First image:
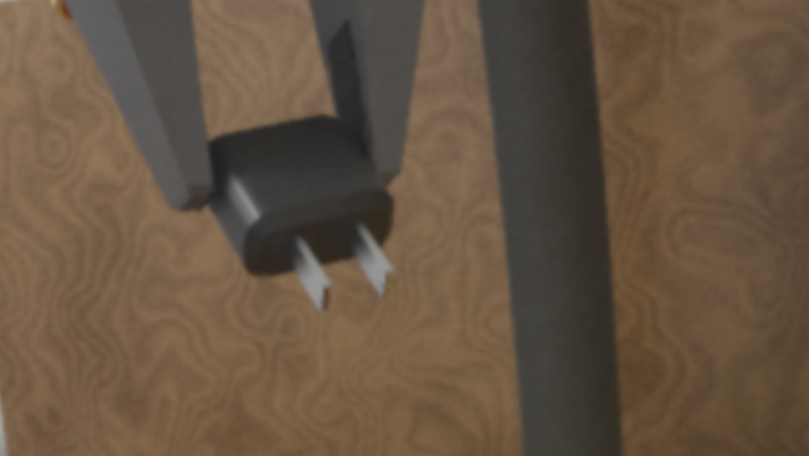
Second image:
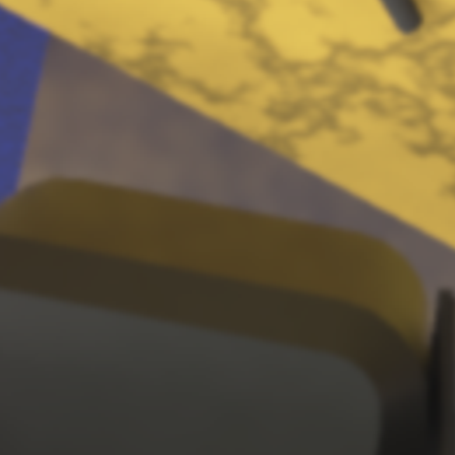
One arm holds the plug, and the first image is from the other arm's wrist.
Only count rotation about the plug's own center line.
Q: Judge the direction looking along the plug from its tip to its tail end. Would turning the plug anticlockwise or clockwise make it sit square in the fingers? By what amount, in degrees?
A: 6° clockwise
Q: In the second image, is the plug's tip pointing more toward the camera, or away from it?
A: Away
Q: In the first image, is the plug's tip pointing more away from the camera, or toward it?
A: Toward
